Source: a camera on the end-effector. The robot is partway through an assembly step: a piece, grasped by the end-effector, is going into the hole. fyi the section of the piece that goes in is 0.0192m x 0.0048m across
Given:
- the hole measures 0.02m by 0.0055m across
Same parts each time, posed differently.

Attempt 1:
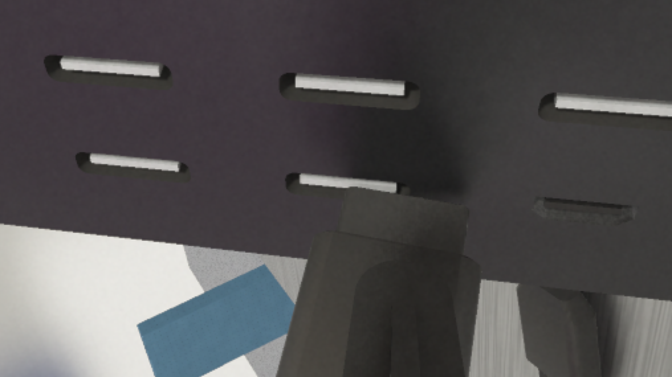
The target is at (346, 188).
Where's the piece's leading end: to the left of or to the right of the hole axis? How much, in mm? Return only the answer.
right, 10 mm
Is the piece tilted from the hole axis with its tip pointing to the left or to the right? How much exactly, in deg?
right, 5°
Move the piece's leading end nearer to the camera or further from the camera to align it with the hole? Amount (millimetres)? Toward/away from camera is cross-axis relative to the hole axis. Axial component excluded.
0 mm
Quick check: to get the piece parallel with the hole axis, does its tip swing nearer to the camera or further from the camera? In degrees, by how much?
further, 6°
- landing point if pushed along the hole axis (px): (407, 195)

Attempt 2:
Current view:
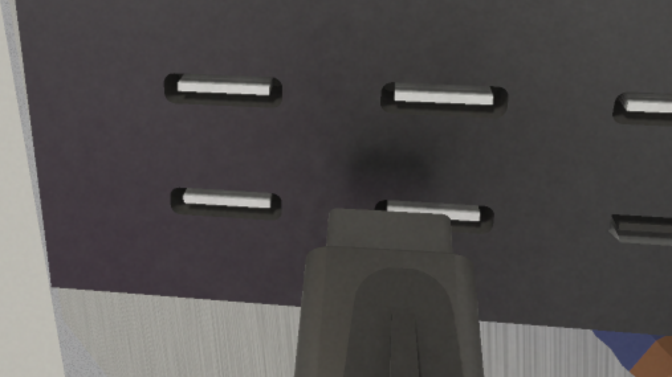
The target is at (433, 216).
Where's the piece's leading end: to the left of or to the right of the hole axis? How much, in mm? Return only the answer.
left, 7 mm
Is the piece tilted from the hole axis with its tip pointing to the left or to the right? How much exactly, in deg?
right, 1°
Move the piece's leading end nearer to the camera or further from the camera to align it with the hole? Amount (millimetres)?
further, 4 mm
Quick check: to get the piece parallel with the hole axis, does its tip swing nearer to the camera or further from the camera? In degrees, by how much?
further, 18°
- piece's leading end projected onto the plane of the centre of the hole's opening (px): (388, 195)

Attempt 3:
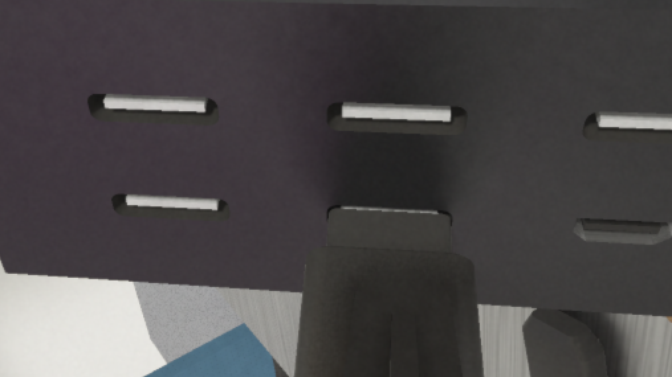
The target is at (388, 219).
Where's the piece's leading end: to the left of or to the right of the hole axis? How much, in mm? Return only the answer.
0 mm
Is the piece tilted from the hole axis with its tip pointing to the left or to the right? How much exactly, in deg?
0°
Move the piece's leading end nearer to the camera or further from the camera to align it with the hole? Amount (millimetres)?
0 mm
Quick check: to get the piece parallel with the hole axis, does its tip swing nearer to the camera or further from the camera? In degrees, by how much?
0°
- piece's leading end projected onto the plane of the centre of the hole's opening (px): (388, 219)

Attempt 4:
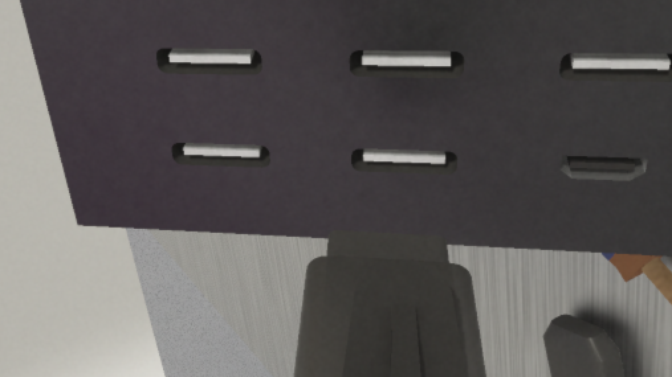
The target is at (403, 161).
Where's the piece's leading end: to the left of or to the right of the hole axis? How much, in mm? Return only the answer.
left, 2 mm
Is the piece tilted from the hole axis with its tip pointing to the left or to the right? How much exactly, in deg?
left, 2°
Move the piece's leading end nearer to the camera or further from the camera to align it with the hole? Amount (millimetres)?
further, 2 mm
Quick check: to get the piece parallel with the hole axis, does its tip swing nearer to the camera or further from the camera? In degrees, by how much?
nearer, 5°
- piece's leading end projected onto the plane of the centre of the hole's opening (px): (392, 150)

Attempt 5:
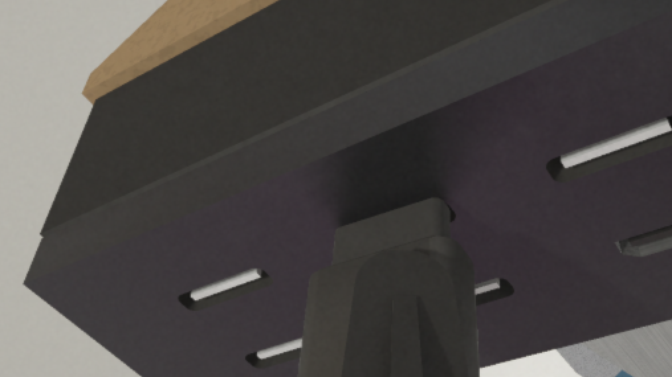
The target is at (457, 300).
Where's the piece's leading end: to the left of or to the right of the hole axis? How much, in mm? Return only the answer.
left, 11 mm
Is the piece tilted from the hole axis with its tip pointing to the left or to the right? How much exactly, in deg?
right, 1°
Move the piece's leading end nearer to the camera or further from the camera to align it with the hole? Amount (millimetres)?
further, 22 mm
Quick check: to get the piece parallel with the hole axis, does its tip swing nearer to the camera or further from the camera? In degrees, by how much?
further, 1°
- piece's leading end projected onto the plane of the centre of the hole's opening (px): (391, 216)

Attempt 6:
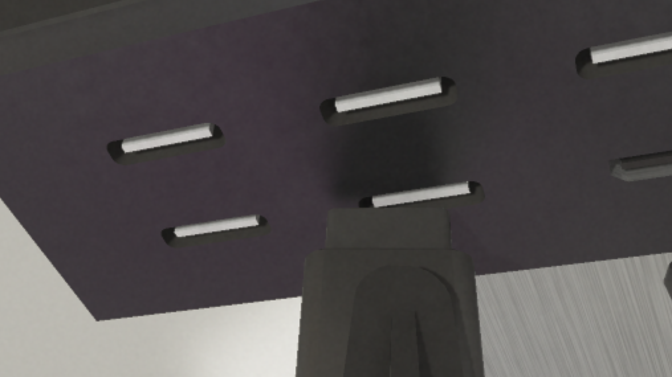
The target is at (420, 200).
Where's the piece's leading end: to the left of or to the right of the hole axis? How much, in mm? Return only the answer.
left, 5 mm
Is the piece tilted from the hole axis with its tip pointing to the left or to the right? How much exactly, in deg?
0°
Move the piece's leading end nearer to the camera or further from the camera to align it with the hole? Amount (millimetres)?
nearer, 1 mm
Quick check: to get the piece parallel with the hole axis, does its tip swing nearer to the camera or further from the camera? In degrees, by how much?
further, 2°
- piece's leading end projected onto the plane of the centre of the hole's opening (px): (387, 204)

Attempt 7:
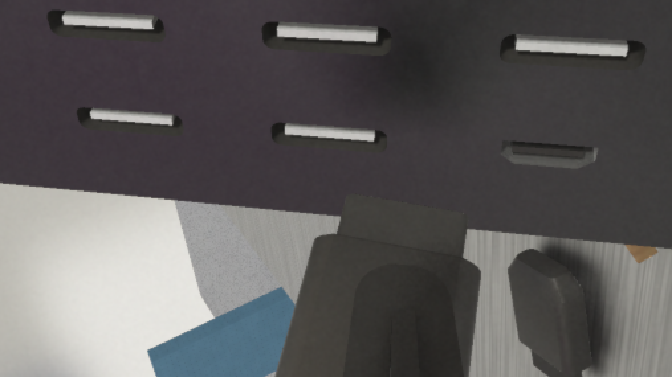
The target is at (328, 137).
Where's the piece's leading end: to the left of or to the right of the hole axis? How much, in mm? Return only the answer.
right, 14 mm
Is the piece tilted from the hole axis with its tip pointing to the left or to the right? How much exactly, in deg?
right, 5°
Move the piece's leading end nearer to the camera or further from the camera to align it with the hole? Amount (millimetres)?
nearer, 1 mm
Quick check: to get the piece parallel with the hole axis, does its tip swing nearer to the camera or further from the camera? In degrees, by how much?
further, 3°
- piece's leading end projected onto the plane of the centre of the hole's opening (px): (411, 151)

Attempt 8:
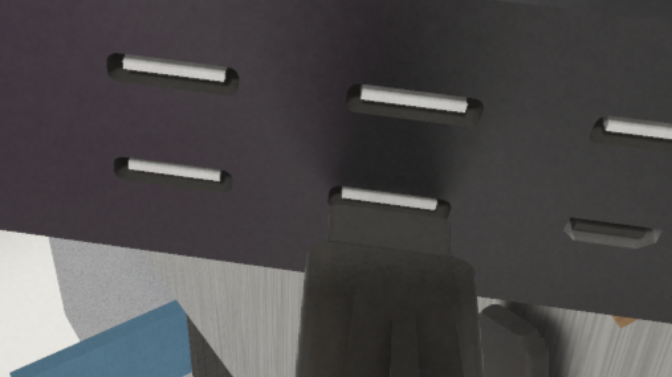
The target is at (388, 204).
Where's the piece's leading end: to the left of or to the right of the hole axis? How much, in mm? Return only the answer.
0 mm
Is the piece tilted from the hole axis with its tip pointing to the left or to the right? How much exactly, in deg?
0°
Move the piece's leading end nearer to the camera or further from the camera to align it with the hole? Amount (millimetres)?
0 mm
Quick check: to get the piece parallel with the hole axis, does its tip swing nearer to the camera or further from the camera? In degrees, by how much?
nearer, 1°
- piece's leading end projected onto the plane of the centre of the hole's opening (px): (388, 204)
